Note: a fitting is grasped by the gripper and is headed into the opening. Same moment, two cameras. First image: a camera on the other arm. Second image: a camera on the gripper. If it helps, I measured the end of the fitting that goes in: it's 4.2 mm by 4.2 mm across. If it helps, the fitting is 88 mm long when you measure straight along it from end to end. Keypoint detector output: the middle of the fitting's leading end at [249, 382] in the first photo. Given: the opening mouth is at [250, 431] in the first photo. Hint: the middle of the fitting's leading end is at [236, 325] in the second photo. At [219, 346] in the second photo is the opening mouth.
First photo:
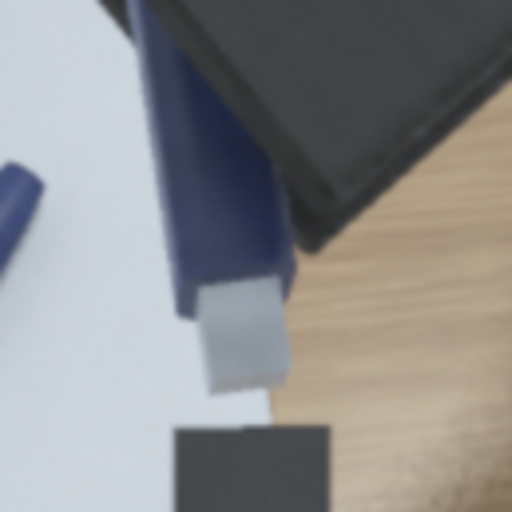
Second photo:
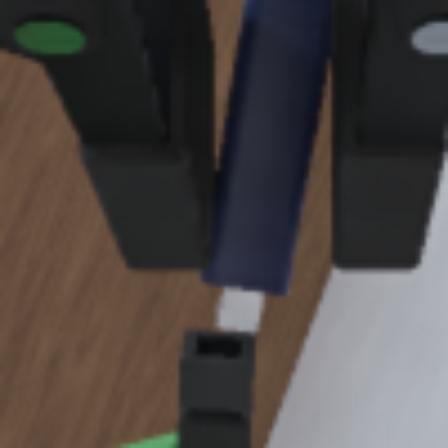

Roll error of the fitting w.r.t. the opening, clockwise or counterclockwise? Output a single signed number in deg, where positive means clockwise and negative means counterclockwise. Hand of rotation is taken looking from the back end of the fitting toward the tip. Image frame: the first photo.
-4
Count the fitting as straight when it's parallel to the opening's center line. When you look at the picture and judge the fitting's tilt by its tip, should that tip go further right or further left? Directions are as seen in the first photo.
The tip should go further left.
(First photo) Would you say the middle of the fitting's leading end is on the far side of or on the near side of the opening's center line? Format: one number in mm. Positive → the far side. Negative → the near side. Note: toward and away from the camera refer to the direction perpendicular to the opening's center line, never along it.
2
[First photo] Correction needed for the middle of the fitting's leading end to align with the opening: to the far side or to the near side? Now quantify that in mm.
2 mm to the near side
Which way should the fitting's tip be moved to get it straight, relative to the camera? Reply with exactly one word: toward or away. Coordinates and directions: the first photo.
away
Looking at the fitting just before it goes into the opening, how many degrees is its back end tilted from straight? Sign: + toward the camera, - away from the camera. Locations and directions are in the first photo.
-6°
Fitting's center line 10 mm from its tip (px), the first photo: [219, 192]
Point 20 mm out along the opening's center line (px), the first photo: [249, 24]
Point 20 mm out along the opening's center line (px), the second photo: [227, 168]
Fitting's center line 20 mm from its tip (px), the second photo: [268, 140]
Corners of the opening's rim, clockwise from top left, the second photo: [198, 335], [242, 338], [240, 357], [195, 354]
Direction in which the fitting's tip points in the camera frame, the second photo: [-0.18, 0.93, 0.31]
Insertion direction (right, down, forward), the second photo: [-0.07, 0.89, 0.45]
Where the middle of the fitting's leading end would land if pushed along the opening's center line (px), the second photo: [235, 347]
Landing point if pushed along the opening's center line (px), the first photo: [249, 433]
